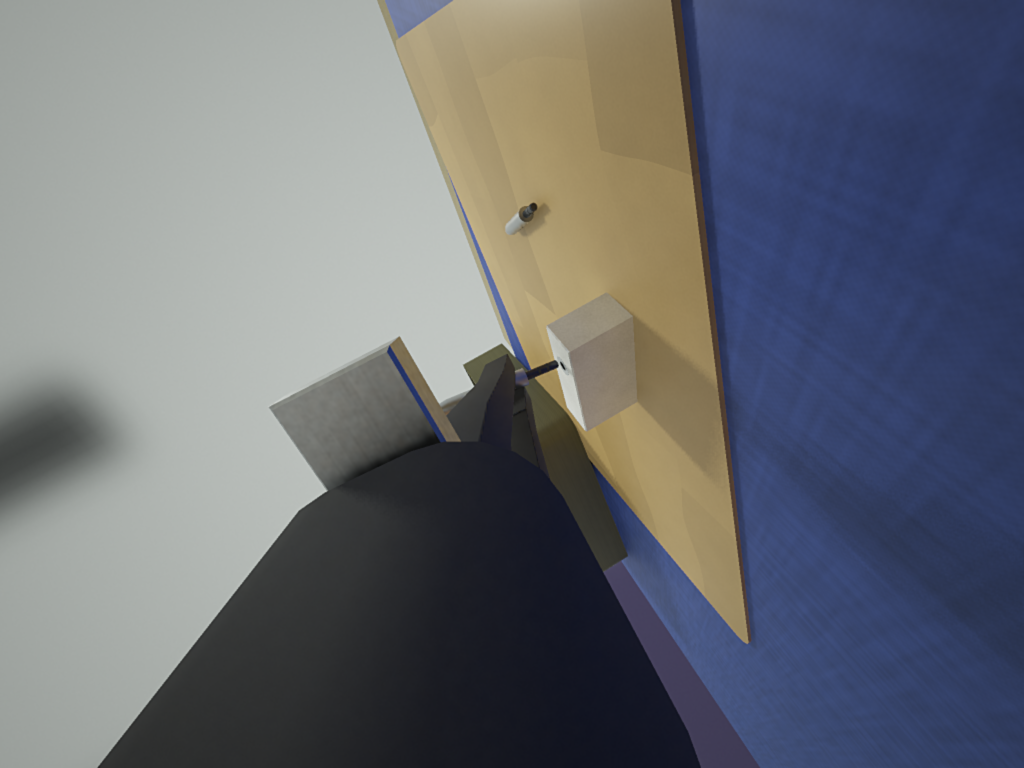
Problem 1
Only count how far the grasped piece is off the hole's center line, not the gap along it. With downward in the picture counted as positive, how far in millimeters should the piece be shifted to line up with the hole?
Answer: +1.9 mm
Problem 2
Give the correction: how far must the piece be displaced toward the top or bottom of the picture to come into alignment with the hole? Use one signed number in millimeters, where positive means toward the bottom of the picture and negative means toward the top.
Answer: +1.9 mm
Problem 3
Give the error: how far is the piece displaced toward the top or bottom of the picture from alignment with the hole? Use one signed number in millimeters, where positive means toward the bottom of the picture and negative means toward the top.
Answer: -1.9 mm
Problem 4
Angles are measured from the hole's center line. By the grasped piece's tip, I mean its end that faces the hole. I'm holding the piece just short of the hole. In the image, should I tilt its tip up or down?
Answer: Up
